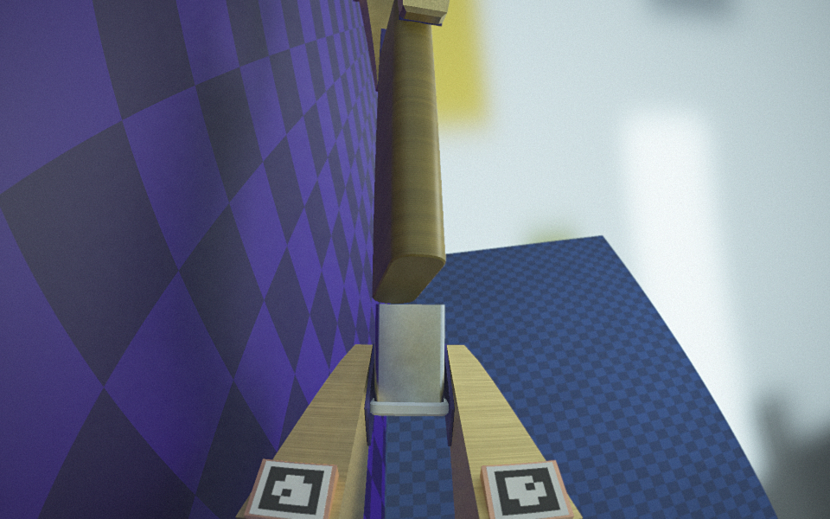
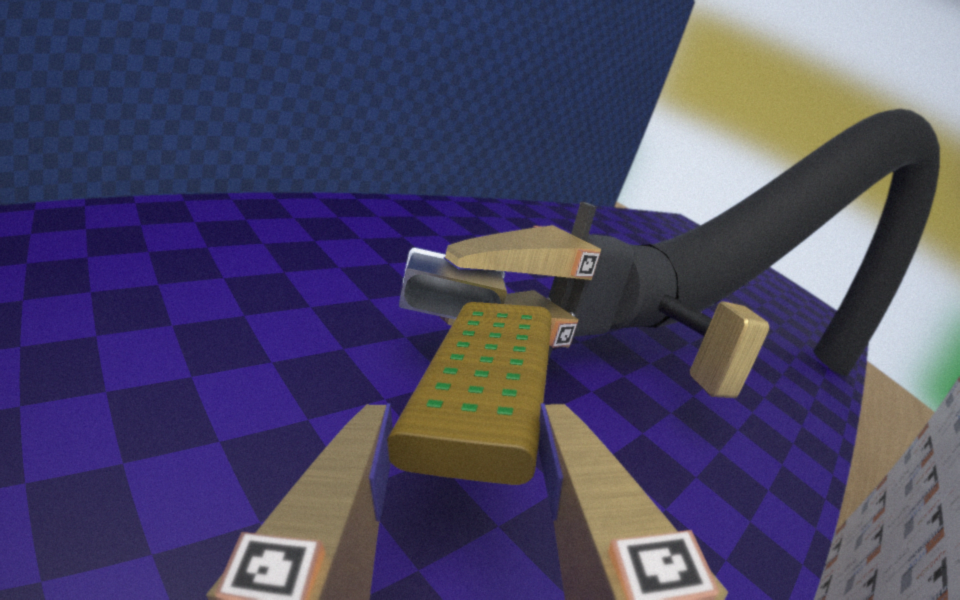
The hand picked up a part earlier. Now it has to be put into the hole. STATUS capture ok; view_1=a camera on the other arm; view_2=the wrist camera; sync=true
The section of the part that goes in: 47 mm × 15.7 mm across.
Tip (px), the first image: [404, 283]
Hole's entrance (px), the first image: [410, 309]
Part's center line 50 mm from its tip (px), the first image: [403, 152]
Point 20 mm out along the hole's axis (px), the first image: [411, 257]
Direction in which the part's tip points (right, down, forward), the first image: [0.02, 0.93, -0.37]
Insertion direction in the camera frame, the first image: [-0.01, 0.99, -0.17]
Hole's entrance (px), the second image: [452, 298]
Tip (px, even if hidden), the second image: [505, 318]
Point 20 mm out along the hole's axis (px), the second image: [452, 313]
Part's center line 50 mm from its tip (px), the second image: [491, 361]
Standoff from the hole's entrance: 6.4 mm
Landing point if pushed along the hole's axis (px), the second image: [504, 313]
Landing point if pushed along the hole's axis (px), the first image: [404, 304]
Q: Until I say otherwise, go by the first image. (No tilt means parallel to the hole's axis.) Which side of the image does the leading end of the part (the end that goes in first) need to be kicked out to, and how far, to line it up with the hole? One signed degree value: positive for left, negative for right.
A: 1.5°
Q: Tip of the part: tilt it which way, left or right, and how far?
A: 1.5° to the left
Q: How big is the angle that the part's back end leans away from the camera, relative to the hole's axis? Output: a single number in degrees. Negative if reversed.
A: +11.7
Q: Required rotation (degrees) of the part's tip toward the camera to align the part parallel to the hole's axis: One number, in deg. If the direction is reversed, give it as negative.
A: -11.7
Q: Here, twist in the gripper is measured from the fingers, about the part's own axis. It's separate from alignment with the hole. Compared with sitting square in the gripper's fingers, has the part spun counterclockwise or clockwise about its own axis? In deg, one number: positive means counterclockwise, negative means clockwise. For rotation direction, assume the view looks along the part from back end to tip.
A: -0.1
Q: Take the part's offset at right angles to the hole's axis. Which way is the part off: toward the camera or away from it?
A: Toward the camera, 28.7 mm.
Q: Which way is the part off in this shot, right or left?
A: It's off to the left.
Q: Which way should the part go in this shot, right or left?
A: It should go right.
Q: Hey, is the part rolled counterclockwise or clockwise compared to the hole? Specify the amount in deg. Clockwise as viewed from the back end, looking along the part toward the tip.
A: Counterclockwise, 13.5 degrees
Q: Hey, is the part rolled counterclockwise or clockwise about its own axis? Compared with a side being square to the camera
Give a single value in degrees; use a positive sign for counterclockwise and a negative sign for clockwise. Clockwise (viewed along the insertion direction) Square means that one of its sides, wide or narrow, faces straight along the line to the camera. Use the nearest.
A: +12.5
